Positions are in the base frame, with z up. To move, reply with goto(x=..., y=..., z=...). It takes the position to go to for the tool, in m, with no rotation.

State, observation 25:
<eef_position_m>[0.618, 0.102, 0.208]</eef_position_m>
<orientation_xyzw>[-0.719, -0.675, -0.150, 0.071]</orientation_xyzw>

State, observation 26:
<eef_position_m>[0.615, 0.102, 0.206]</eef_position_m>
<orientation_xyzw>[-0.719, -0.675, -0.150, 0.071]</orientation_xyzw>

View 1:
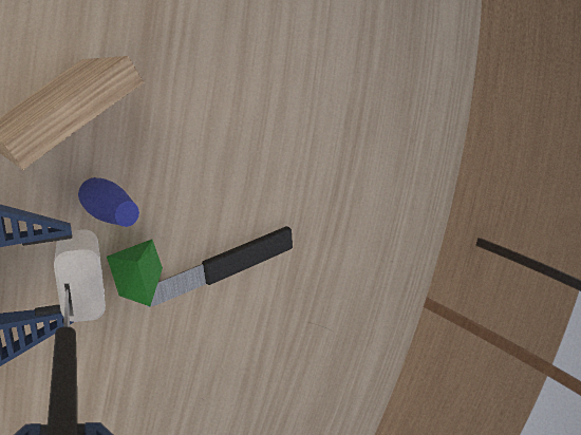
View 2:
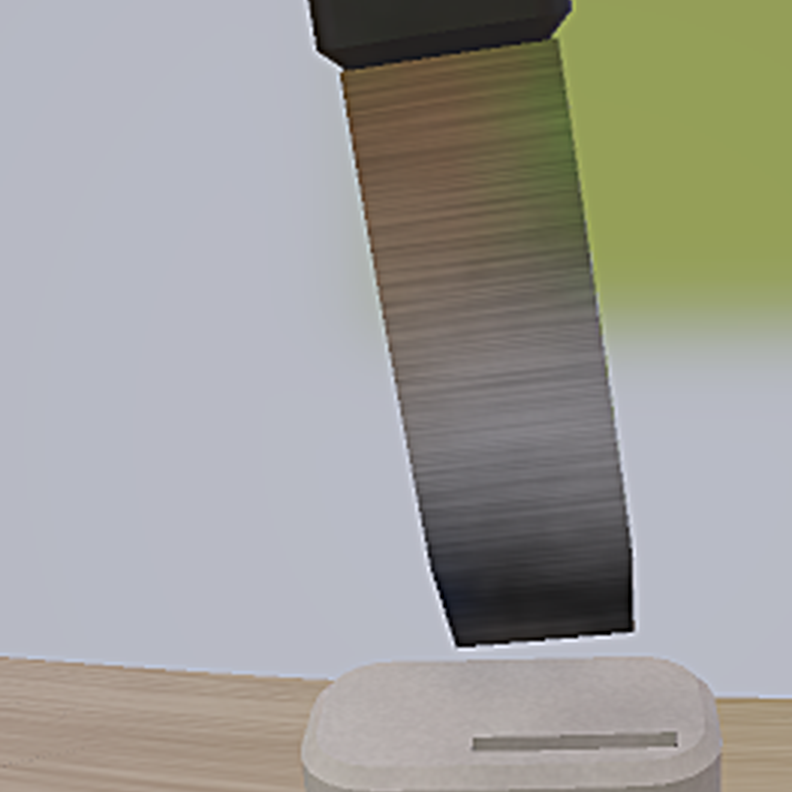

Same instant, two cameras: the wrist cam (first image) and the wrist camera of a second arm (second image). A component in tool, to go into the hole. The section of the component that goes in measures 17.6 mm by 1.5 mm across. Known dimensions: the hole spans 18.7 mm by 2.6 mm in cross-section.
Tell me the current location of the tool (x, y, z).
[0.615, 0.102, 0.206]

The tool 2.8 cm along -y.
goto(x=0.615, y=0.074, z=0.206)
